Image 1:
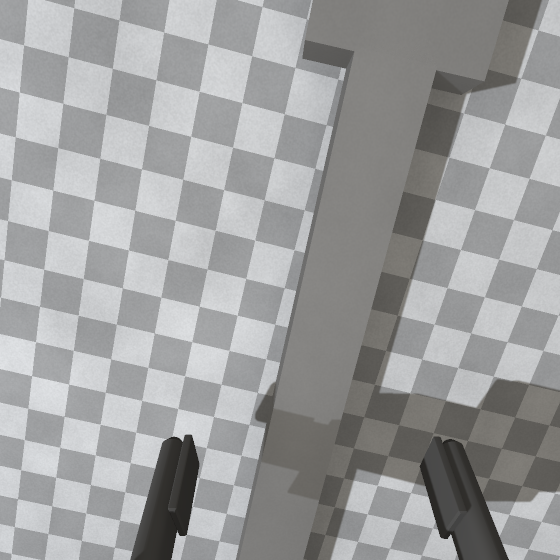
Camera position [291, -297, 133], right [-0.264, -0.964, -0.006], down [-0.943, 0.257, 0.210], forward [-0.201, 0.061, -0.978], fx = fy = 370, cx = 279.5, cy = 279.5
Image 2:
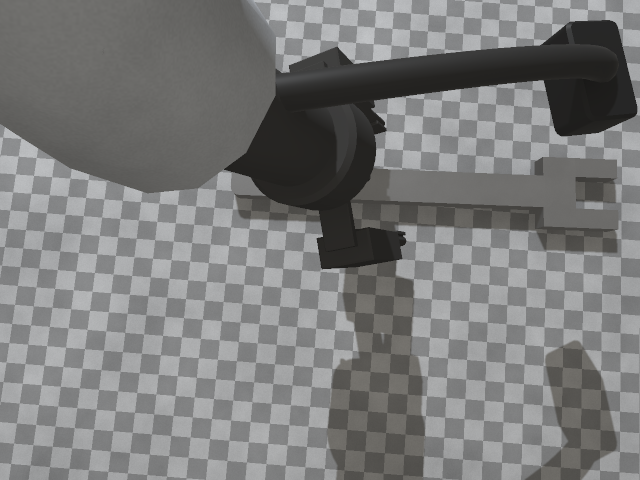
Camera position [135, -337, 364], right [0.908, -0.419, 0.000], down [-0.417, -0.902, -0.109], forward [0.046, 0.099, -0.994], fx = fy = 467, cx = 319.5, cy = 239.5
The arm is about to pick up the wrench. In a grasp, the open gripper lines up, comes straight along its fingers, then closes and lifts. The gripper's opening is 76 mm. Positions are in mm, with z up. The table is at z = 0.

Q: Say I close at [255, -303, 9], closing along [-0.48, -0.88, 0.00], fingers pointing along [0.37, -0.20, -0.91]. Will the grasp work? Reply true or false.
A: true

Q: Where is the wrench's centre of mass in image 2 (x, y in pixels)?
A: [439, 189]
